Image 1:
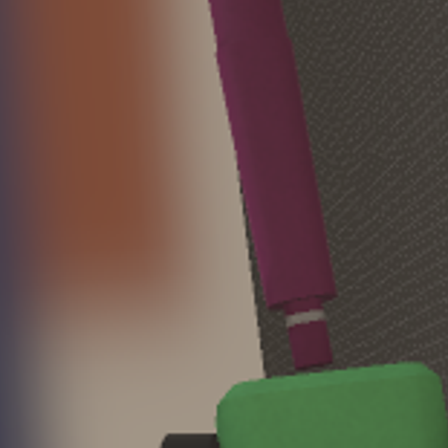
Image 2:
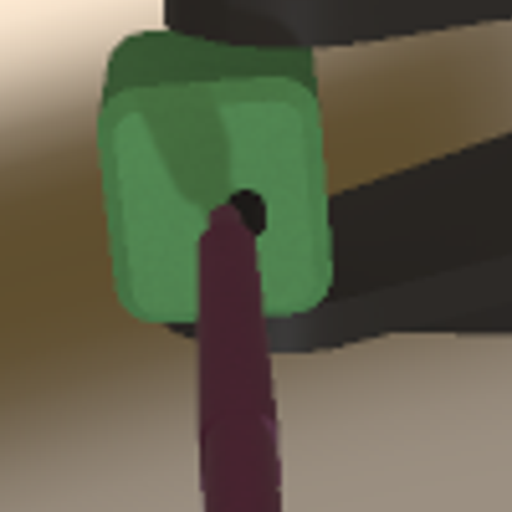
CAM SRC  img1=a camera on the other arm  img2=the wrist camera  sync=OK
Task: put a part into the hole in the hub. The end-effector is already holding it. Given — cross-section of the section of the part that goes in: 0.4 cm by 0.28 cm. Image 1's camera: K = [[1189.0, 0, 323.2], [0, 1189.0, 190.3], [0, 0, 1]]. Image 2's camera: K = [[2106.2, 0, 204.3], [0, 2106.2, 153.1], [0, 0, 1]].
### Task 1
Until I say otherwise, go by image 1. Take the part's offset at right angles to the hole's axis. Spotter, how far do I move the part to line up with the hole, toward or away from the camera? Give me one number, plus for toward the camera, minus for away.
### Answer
+1.8 mm
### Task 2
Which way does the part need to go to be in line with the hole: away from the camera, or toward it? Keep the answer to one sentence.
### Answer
It needs to go toward the camera.
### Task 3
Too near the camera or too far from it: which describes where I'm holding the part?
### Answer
Too far from it.
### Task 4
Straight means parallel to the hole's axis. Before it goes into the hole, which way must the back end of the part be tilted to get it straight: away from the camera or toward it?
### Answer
The back end must be tilted 2° away from the camera.
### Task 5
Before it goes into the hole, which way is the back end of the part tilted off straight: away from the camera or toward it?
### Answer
The back end is tilted 2° toward the camera.
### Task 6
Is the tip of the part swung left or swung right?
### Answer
It's swung right.
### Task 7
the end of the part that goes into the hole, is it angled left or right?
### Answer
right
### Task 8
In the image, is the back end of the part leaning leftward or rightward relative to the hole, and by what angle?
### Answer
Leftward, 3°
